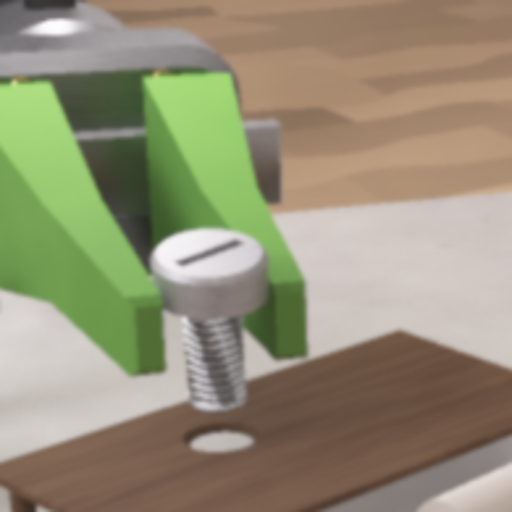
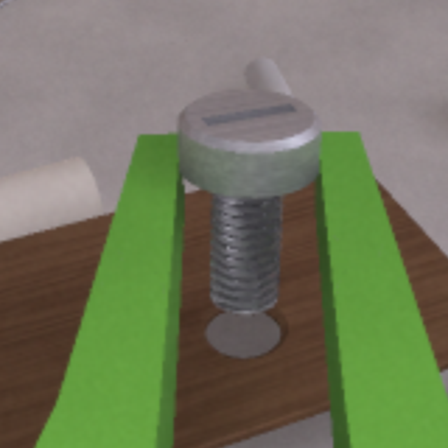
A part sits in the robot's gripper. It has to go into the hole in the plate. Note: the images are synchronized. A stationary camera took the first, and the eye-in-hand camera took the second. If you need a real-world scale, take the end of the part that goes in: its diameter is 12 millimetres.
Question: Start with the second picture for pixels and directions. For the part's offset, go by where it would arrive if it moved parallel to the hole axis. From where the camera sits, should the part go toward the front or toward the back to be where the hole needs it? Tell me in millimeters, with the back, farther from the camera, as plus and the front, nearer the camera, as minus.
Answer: +1.1 mm

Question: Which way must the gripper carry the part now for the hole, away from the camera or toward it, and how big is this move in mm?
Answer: Away from the camera, 1.1 mm.

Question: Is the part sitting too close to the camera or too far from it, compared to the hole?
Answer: Too close

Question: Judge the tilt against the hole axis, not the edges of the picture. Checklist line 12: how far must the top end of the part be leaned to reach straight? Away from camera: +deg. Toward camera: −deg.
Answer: -9°
